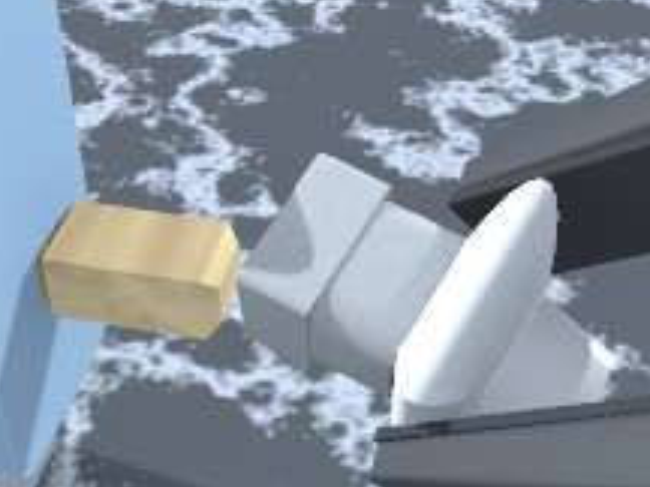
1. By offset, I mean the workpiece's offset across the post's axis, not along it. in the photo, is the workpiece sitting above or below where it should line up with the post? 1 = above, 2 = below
1
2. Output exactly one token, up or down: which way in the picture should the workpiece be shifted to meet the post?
down
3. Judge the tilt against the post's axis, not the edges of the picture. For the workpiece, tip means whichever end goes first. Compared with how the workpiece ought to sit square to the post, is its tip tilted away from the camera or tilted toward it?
Away from the camera
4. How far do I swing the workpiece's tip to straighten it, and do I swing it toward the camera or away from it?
7°, toward the camera
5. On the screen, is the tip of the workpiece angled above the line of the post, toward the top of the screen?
Yes
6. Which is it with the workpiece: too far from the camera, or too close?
Too close to the camera, 32.1 mm.
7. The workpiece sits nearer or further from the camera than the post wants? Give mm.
Nearer, 32.1 mm.
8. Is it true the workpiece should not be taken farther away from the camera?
No
